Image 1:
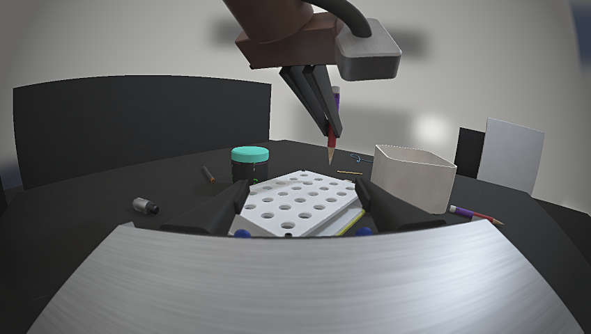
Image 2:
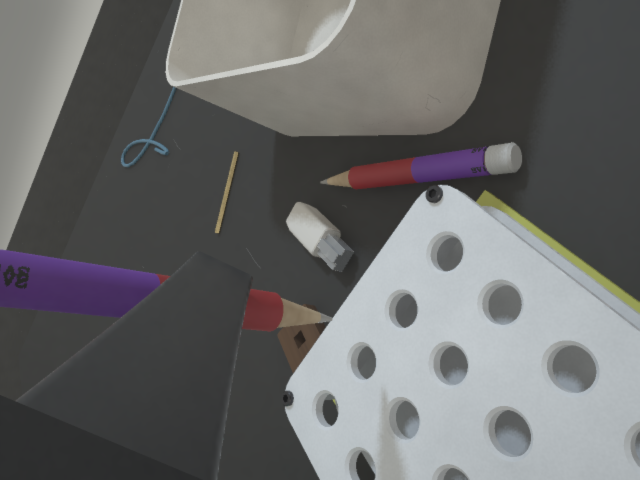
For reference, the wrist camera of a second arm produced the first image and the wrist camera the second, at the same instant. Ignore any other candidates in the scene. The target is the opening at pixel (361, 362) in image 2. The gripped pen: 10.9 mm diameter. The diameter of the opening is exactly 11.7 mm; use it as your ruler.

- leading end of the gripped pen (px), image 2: (331,319)
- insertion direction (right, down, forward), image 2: [0.73, 0.20, 0.66]
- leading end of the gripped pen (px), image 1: (329,164)
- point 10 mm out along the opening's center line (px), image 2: (341,361)
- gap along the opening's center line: 23 mm
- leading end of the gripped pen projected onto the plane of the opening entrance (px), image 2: (378,325)

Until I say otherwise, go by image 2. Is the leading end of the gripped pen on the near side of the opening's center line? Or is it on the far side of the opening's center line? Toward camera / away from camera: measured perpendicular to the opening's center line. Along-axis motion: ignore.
near side

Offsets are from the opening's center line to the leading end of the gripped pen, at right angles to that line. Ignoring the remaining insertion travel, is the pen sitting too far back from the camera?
No.

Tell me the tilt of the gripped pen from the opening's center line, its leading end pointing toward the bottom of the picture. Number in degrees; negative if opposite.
0
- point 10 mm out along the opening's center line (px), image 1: (318,172)
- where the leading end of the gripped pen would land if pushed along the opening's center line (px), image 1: (328,180)
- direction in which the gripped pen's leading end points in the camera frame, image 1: [-0.06, 0.96, 0.27]

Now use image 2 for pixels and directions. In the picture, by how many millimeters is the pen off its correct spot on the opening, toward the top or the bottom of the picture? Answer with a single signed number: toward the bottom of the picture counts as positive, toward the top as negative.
-13 mm

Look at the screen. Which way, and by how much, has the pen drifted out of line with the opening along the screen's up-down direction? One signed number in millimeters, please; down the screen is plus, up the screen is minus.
-13 mm
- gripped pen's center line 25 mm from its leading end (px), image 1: (331,146)
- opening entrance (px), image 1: (317,179)
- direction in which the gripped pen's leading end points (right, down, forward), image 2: [0.73, 0.20, 0.66]

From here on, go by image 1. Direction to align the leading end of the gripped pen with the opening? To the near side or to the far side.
far side
